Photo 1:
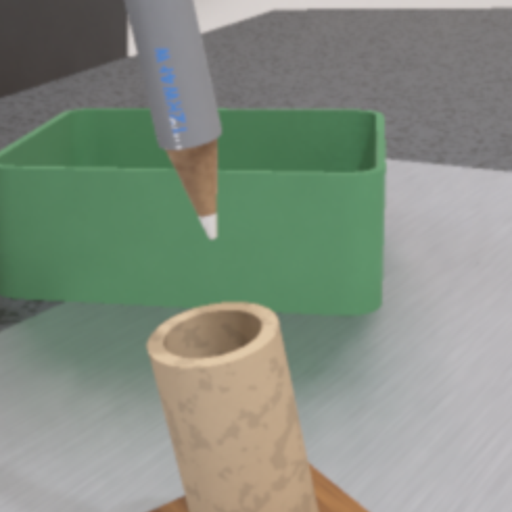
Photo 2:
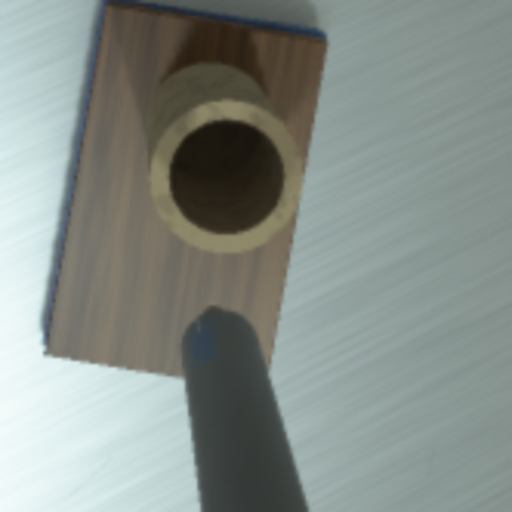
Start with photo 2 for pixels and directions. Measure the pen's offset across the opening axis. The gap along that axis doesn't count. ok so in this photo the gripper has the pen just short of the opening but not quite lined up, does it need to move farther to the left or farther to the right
farther to the right
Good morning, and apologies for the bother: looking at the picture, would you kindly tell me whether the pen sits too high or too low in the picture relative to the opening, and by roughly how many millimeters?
Too low, by 11 mm
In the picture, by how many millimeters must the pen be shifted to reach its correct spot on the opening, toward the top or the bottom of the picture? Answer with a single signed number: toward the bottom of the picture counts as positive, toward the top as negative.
-11 mm
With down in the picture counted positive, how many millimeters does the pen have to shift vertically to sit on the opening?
-11 mm
